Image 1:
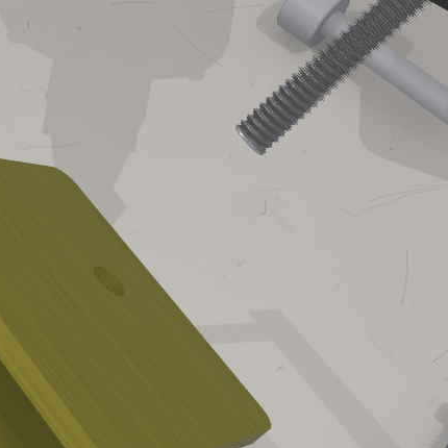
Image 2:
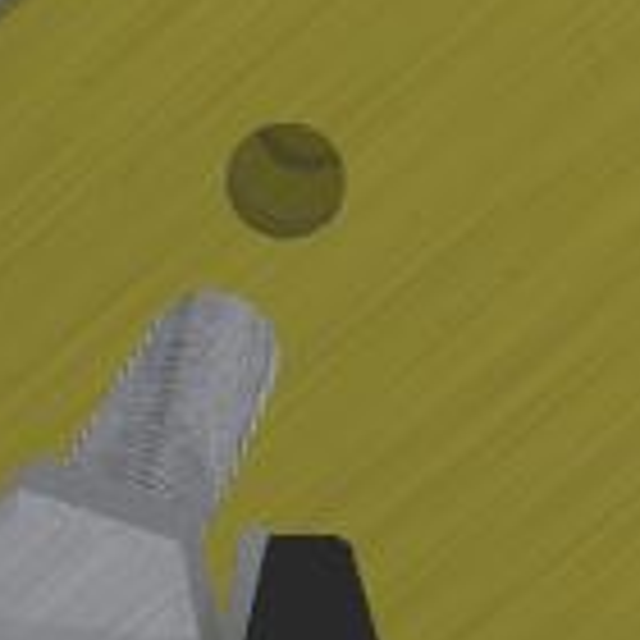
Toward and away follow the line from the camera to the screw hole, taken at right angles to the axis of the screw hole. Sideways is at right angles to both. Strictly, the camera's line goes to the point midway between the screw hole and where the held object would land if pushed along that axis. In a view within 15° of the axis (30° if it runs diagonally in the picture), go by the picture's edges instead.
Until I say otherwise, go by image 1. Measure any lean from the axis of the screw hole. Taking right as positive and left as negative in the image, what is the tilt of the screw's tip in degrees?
-4°

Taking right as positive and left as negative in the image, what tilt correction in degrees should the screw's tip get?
4°

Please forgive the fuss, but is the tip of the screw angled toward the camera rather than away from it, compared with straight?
Yes

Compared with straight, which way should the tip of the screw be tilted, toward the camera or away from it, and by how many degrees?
Away from the camera, 3°

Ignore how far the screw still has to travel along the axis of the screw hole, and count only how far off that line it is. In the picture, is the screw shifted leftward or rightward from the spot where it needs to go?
It's shifted rightward.
